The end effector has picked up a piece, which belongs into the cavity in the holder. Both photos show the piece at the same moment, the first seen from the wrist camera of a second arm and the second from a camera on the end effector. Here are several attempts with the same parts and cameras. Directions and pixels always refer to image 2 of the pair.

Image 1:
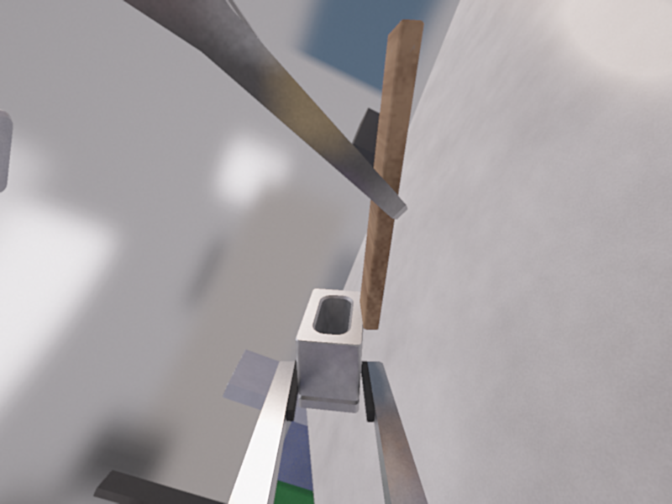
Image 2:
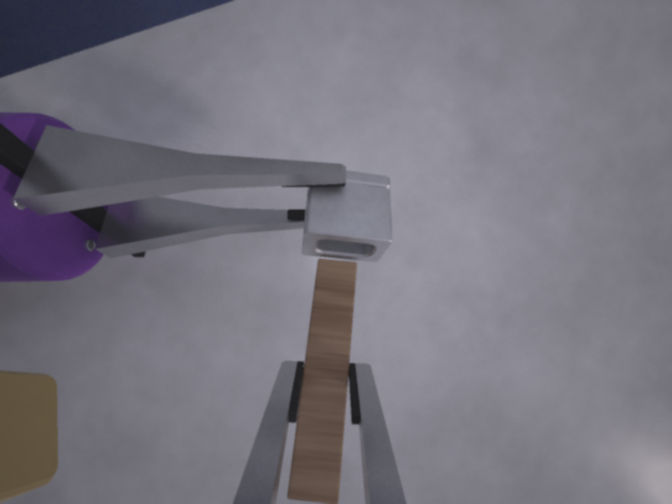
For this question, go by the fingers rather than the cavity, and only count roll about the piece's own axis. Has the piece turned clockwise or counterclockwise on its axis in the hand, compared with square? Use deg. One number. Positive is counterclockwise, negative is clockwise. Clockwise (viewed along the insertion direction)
0
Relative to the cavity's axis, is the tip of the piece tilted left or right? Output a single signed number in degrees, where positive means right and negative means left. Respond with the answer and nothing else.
+4
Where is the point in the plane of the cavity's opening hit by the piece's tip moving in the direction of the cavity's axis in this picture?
[337, 260]

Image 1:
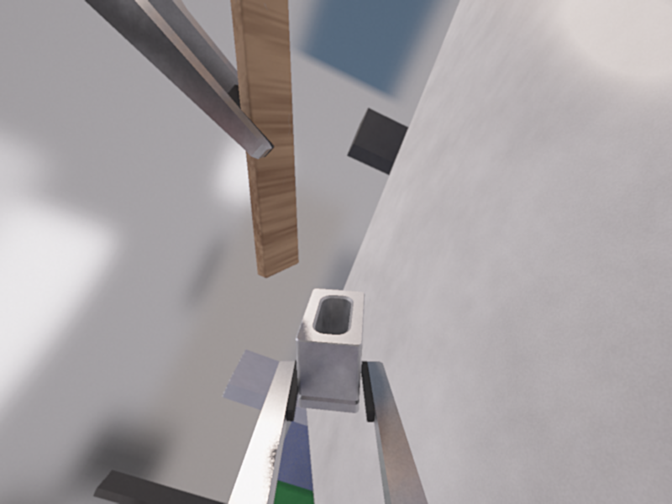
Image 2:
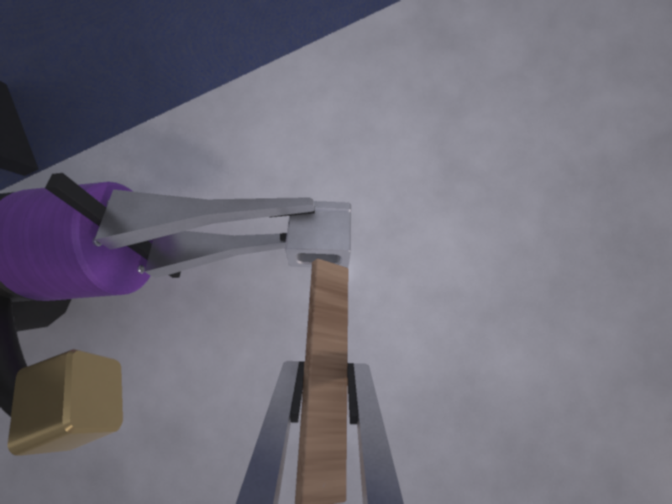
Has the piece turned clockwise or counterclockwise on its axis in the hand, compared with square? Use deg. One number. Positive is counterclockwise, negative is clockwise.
-31
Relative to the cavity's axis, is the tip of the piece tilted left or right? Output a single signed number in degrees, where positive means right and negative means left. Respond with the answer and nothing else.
0
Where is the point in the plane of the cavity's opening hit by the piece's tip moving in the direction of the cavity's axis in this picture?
[331, 239]

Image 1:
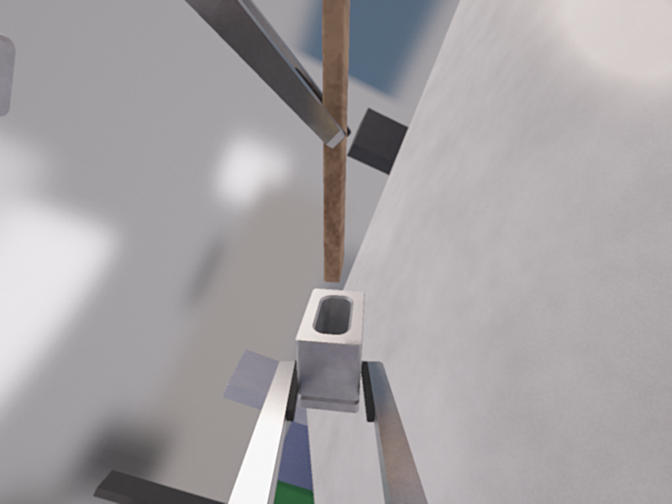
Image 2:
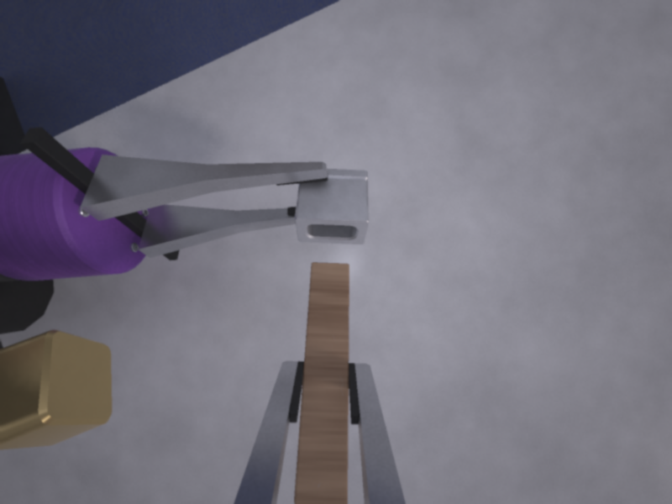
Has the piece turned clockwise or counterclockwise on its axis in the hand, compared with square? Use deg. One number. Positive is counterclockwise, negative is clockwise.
0
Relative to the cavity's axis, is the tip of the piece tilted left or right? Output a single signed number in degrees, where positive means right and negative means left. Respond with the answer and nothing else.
0
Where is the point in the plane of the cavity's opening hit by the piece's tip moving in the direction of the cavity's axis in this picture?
[331, 232]

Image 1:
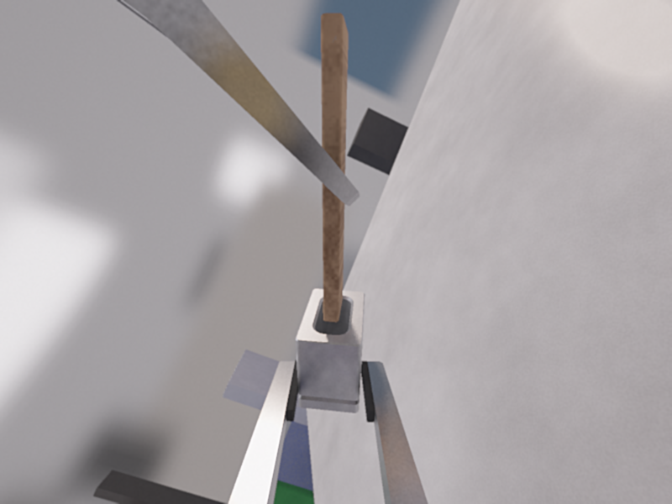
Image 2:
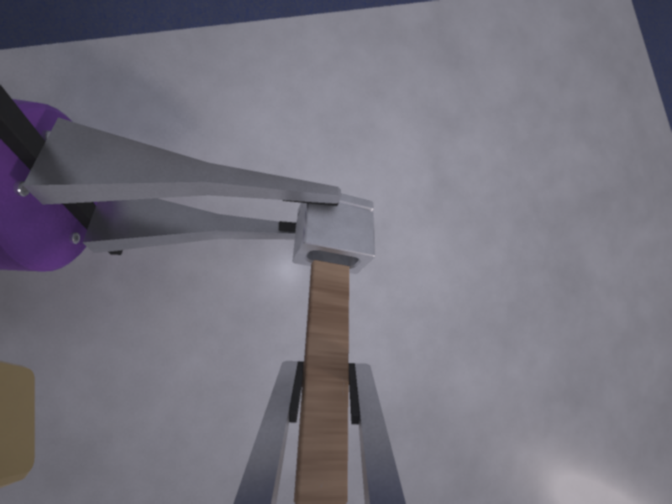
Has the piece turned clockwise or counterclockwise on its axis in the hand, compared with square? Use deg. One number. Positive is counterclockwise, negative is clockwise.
-18
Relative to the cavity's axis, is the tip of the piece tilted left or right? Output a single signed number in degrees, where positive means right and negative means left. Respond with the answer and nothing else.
0
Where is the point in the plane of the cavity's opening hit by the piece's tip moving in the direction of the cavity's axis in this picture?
[330, 259]

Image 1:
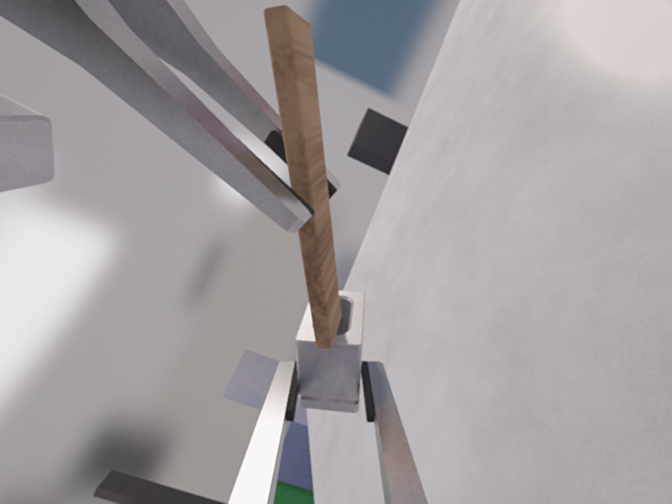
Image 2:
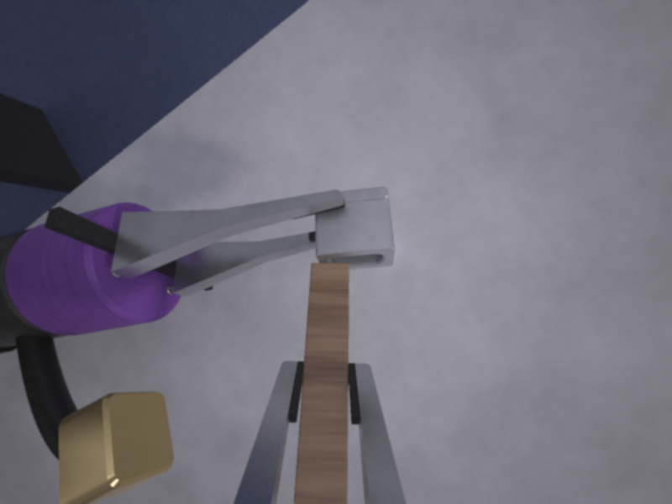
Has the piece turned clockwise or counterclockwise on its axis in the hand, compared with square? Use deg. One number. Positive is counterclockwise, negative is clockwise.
+5
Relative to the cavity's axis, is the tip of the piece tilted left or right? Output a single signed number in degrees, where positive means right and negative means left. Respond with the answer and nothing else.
+4
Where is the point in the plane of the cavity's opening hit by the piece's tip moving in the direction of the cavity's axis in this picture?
[330, 263]

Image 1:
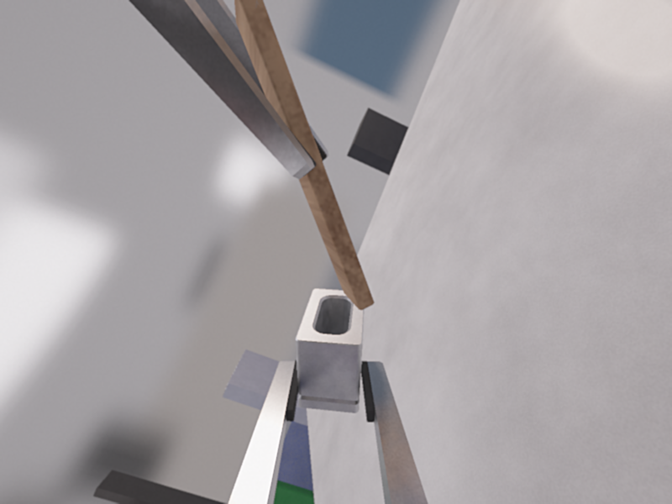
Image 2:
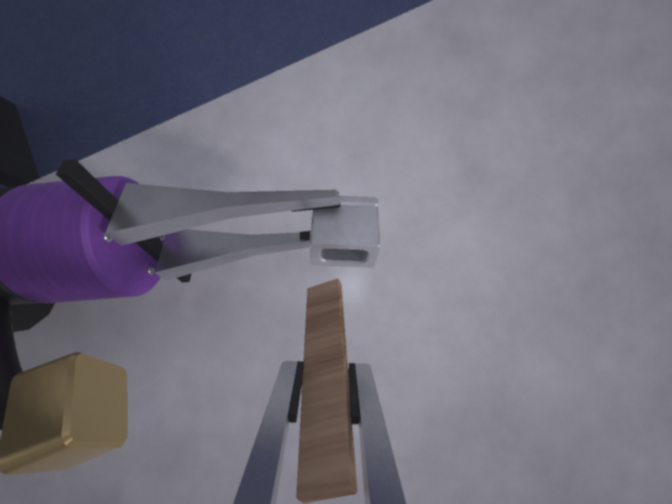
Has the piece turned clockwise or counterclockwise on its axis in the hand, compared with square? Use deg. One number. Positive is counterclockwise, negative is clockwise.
+24
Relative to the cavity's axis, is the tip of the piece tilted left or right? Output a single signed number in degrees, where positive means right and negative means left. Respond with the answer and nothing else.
-3
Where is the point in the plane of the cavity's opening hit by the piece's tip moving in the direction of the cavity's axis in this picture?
[325, 264]
